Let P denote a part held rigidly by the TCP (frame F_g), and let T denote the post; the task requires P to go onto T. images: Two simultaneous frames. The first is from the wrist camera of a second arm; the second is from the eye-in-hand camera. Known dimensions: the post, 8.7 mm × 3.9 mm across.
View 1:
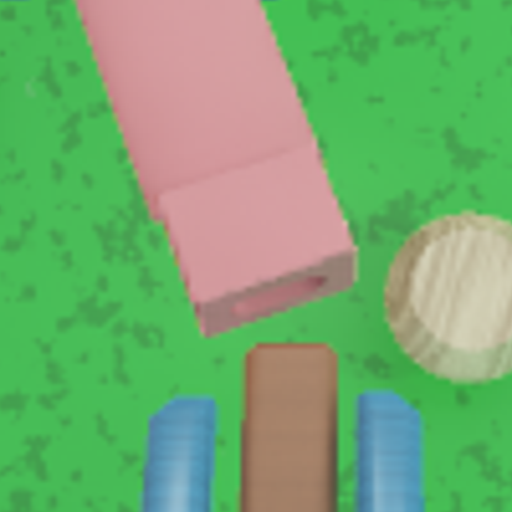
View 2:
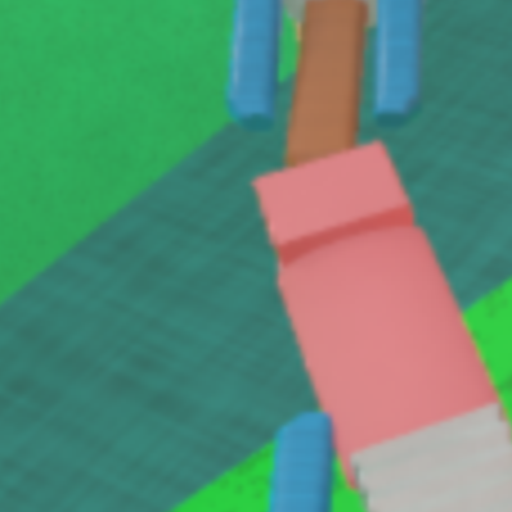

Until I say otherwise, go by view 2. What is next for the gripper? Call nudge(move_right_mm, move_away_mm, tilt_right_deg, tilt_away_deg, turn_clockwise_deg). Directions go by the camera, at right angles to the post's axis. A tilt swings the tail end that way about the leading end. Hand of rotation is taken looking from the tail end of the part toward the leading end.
nudge(-1.0, 1.3, -19, 10, 2)
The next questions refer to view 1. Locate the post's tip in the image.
(291, 346)
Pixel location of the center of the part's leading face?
(278, 295)
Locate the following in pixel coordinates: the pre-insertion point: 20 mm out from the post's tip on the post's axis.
(295, 157)
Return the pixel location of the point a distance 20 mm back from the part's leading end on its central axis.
(210, 113)
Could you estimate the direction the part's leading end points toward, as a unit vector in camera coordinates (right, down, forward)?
[0.36, 0.88, -0.31]
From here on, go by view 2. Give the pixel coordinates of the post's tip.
(319, 167)
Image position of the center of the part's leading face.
(325, 191)
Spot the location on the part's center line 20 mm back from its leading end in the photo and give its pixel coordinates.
(373, 311)
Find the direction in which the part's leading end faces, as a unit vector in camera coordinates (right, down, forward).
[-0.36, -0.70, 0.62]
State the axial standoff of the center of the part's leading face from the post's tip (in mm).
4.6
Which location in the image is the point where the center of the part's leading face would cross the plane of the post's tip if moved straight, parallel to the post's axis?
(328, 161)
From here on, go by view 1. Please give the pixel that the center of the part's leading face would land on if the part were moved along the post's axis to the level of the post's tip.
(277, 341)
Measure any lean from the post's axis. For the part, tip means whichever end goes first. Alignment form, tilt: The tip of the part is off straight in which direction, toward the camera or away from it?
The tip is off straight by 4° away from the camera.
